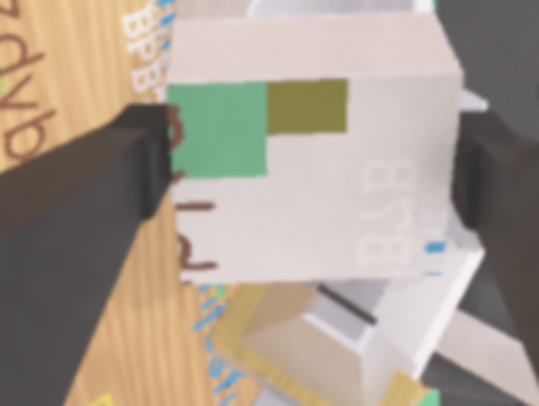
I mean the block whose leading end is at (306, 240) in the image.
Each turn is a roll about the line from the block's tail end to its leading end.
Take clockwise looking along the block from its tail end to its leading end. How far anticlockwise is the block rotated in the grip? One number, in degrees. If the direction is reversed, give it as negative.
6

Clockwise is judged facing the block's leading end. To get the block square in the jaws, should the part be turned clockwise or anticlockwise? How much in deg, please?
6 degrees anticlockwise

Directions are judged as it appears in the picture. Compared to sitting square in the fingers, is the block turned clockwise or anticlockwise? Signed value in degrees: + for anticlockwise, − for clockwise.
6

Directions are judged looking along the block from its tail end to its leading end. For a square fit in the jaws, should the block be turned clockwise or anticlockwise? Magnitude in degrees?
6 degrees clockwise
